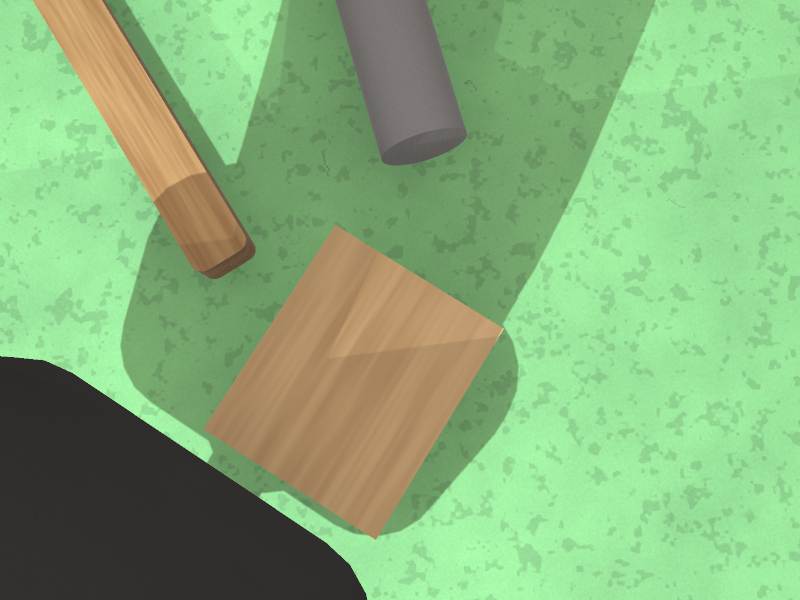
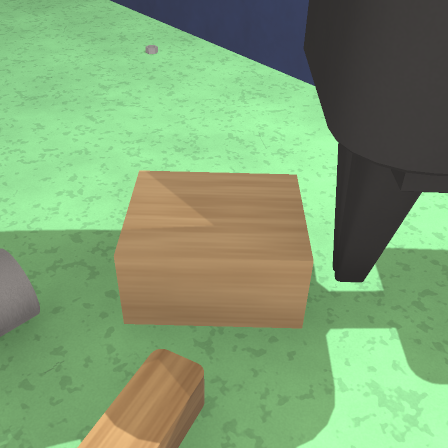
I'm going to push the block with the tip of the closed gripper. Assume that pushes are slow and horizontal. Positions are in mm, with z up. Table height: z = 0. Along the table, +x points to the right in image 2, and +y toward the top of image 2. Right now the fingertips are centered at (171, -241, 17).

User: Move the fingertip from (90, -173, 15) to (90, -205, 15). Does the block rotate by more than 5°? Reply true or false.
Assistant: true
